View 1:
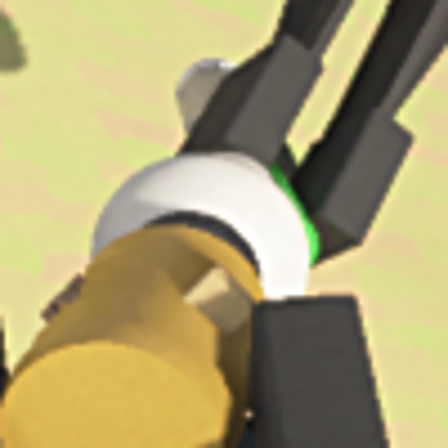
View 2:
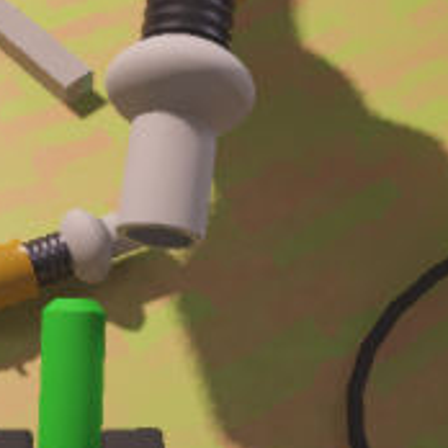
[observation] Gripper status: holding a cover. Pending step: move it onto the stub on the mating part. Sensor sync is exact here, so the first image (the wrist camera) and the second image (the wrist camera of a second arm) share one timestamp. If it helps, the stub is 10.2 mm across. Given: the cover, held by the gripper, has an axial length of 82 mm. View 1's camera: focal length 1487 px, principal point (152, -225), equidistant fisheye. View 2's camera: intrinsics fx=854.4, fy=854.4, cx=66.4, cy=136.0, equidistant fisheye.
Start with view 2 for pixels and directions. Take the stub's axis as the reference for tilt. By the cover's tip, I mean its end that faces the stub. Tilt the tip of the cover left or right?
Right

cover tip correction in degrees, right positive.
7

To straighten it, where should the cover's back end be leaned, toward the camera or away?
It should be leaned toward the camera.

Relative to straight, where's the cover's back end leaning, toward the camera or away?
It's leaning away from the camera.

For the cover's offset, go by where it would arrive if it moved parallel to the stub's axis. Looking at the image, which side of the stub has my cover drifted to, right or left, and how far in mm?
Right, 13.2 mm

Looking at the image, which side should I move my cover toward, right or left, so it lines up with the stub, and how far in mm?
Left, 13.2 mm
